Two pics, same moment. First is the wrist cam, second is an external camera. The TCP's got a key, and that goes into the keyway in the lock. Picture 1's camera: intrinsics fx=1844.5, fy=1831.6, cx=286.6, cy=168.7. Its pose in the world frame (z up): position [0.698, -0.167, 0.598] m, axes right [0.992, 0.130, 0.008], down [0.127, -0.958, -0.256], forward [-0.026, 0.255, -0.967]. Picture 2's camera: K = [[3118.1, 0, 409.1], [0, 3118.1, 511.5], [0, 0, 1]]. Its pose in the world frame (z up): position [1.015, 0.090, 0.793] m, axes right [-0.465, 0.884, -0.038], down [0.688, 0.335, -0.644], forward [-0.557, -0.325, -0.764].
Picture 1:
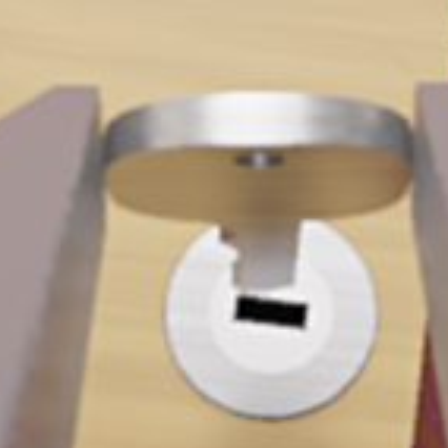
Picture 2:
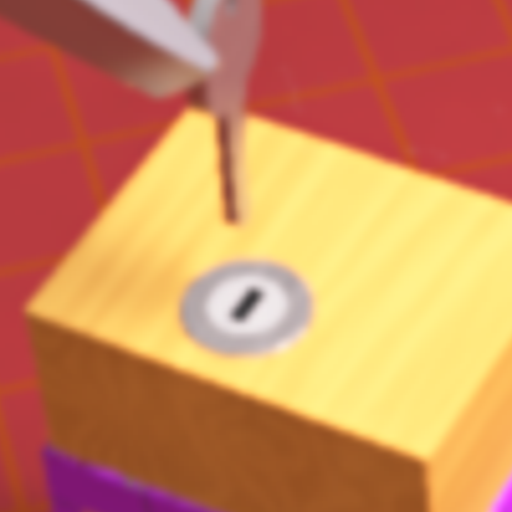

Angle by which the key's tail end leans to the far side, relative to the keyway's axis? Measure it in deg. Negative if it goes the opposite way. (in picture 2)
-1.2
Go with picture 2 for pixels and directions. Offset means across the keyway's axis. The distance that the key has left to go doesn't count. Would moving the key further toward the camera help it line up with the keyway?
Yes
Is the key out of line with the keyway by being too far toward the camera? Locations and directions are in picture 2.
No
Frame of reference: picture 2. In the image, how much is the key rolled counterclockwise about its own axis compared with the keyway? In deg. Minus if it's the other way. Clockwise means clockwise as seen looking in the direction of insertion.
8.3
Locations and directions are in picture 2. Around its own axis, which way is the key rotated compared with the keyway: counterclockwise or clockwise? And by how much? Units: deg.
counterclockwise, 8.3°
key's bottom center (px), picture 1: (256, 280)
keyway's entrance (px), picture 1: (271, 312)
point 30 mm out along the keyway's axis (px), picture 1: (270, 257)
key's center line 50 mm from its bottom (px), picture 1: (258, 140)
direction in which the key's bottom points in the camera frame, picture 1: [-0.02, 0.28, 0.96]
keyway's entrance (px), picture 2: (246, 305)
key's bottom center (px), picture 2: (240, 221)
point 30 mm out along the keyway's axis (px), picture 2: (233, 183)
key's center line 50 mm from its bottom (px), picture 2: (220, 5)
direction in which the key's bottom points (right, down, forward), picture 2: [0.02, 0.63, 0.78]
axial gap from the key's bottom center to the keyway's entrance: 0.0194 m
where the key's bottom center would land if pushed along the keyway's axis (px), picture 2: (249, 299)
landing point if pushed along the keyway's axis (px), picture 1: (257, 313)
